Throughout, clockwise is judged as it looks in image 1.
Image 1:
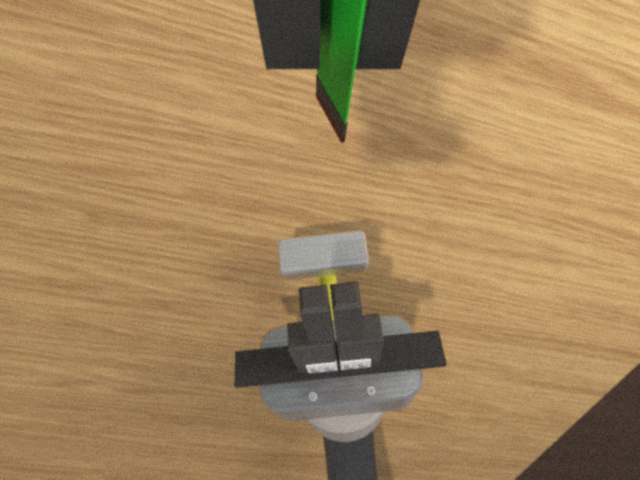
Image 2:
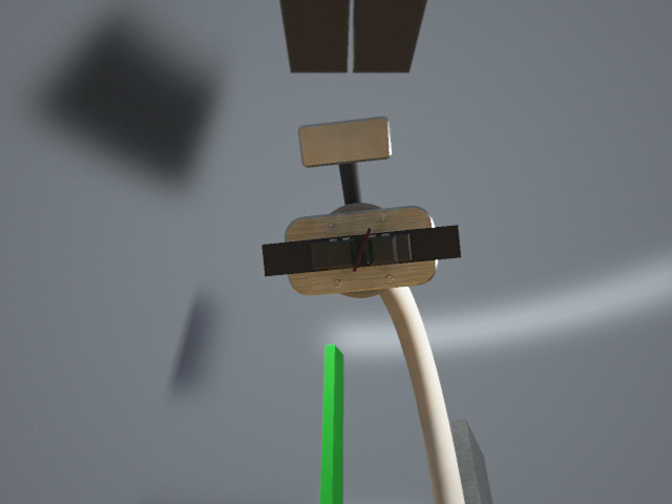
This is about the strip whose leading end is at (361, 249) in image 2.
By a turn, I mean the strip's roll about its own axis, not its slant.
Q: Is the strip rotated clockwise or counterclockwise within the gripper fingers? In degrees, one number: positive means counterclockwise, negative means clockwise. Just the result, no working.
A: +25.9
